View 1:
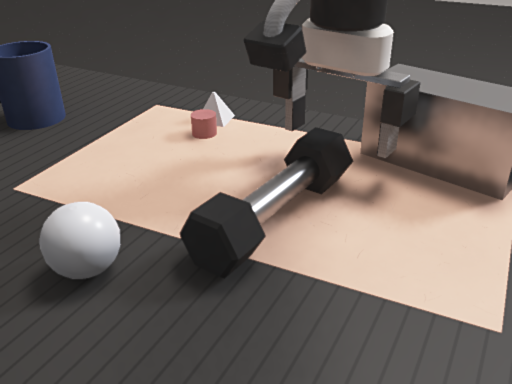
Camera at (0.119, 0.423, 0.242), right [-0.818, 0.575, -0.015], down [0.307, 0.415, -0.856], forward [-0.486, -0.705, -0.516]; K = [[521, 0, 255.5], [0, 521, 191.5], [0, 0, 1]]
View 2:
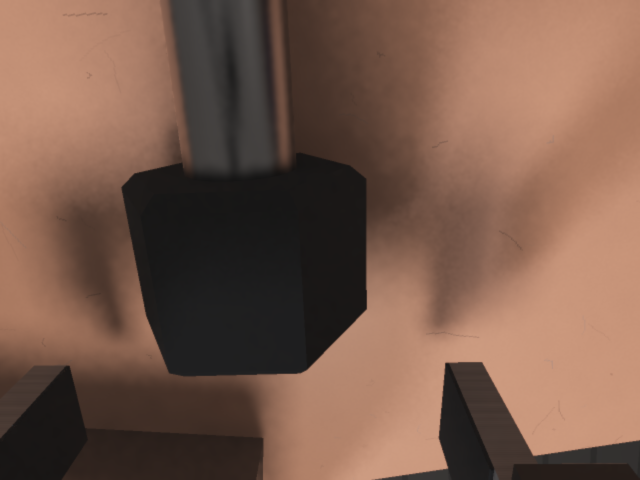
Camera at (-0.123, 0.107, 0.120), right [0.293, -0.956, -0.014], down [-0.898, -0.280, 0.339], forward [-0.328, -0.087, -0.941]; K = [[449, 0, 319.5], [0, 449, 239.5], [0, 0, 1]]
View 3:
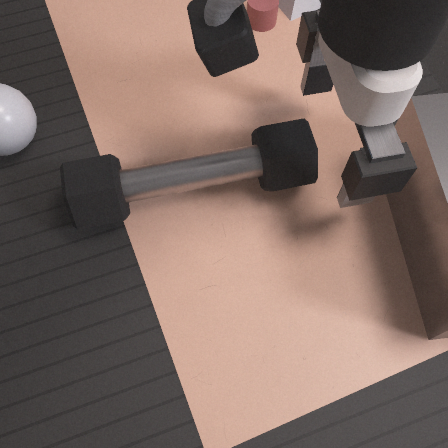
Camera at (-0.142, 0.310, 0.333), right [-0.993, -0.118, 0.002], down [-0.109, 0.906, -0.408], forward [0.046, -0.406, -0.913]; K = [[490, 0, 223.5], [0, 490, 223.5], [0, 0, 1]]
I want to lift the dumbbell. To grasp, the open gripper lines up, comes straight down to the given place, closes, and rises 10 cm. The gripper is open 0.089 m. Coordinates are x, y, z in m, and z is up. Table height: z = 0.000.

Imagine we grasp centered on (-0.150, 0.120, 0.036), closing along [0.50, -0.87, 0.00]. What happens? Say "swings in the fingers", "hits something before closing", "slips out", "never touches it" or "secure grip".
slips out
